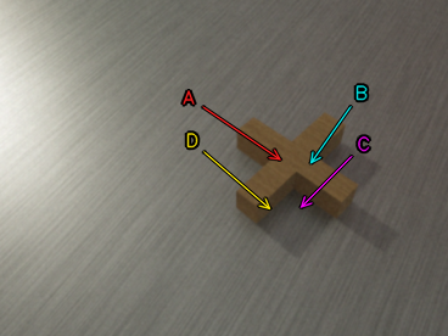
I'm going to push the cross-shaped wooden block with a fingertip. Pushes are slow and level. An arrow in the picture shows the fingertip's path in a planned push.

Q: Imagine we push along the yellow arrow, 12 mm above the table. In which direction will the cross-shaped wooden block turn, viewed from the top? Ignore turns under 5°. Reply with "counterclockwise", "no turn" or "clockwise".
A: counterclockwise
